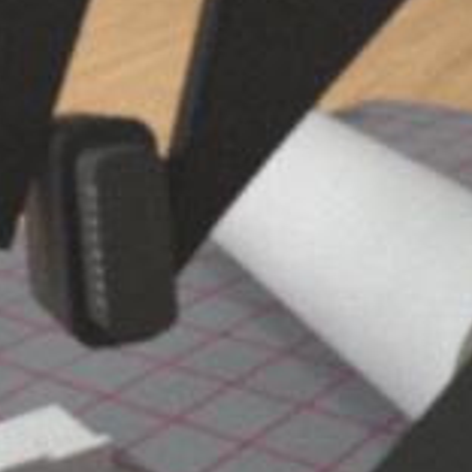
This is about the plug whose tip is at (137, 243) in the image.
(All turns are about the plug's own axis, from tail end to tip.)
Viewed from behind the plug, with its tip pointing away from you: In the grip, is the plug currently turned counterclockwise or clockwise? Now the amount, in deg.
Clockwise, 22 deg
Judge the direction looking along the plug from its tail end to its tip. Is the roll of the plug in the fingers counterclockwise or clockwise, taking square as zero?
Clockwise
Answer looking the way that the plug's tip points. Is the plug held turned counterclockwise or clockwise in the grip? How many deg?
Clockwise, 22 deg
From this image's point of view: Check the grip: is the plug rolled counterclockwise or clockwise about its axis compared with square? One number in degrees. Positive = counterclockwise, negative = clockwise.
22
